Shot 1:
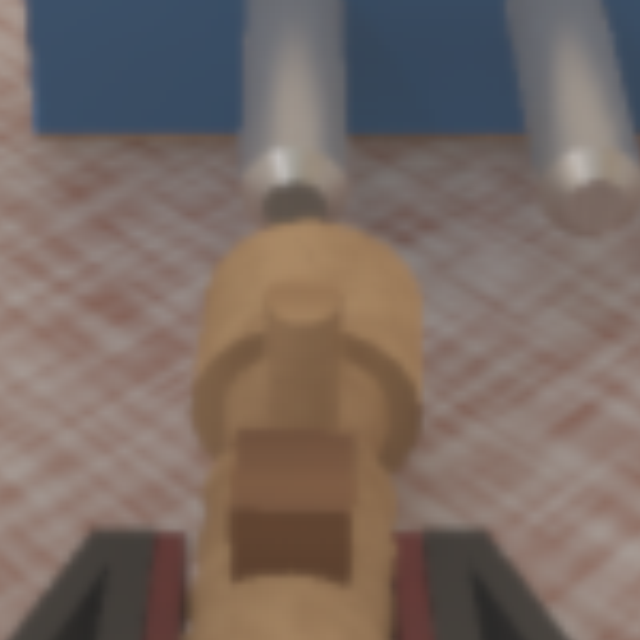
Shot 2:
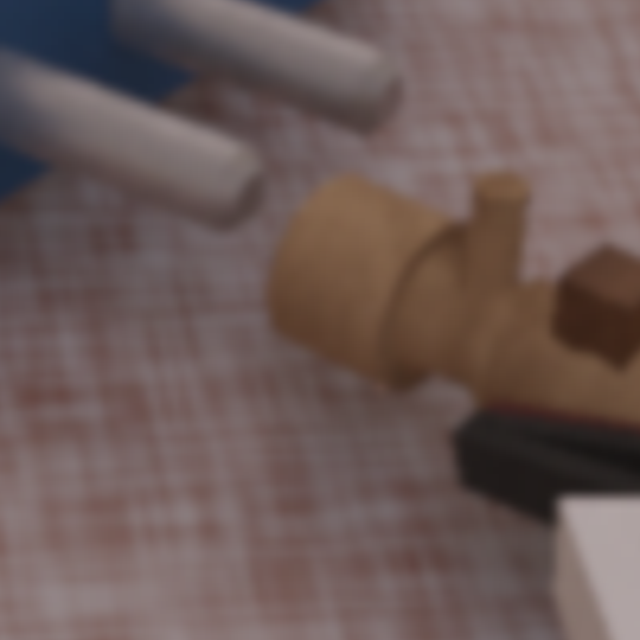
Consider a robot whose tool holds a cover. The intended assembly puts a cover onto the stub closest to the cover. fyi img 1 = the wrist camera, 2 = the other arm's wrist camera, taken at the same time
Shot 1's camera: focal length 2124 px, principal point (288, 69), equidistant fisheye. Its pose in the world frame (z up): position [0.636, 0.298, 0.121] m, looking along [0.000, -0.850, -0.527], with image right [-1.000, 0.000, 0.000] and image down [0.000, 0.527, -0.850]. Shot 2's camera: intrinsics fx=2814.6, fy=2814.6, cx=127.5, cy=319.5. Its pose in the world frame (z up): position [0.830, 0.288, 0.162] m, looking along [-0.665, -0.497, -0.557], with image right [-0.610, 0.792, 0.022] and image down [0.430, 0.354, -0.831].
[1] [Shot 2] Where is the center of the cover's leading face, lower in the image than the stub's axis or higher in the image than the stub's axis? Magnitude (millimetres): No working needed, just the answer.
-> Lower, 2.8 mm
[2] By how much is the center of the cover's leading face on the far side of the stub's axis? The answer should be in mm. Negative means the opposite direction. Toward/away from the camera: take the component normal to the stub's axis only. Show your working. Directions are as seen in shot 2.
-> Shot 2: leading end at (320, 256), stub at (251, 196)
Shot 1: leading end at (313, 307), stub at (294, 206)
Let g be the gap along the axis, d the offset away from shot 2's camera, and s the offset downward in shot 2
s ≈ 2.8 mm
In shot 2 it looks 8.4 mm out along the axis: 0.88 g + 0.48 d = 8.4
In shot 1 it looks 1.5 mm across the axis (right is positive): 0.8 d - 0.6 s = 1.5
Solving: g = 7.4 mm, d = 4.0 mm
=> 4.0
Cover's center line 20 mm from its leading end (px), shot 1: (301, 477)
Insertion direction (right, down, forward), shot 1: [0.00, -0.53, 0.85]
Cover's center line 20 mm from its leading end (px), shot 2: (490, 335)
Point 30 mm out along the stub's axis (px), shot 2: (517, 305)
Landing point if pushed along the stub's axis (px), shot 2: (258, 231)
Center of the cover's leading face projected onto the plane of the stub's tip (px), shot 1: (312, 252)
